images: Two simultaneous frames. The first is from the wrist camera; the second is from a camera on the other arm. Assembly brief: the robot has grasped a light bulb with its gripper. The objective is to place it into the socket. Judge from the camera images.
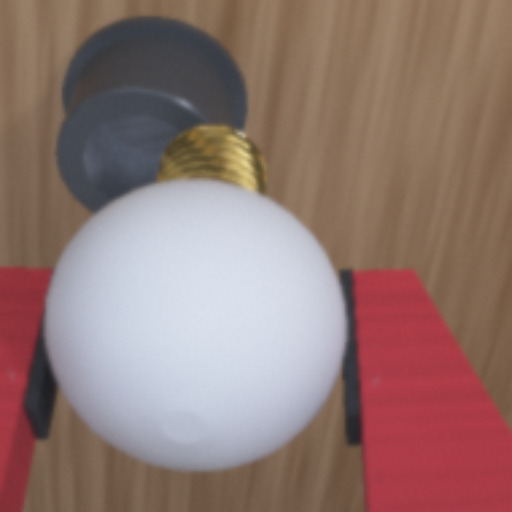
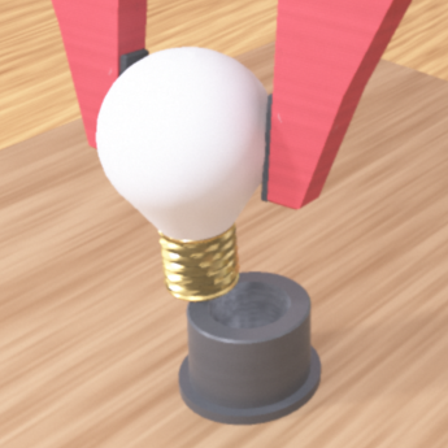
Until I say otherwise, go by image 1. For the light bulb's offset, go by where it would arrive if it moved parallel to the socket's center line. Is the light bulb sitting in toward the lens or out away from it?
in

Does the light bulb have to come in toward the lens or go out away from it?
out

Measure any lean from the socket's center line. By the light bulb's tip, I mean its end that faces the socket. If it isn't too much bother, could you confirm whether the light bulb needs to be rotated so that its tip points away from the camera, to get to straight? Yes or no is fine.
No

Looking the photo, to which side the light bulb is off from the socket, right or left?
Right

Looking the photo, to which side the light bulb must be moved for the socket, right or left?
Left
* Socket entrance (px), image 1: (140, 163)
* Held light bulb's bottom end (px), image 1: (213, 168)
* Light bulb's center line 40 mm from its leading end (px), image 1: (189, 377)
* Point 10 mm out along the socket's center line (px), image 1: (130, 208)
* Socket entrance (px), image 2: (249, 304)
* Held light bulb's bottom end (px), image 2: (202, 281)
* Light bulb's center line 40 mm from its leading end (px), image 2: (185, 92)
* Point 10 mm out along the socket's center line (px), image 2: (248, 259)
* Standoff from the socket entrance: 2.4 mm
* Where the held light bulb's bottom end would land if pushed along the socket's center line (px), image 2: (203, 291)
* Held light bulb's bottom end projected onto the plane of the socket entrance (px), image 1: (214, 158)
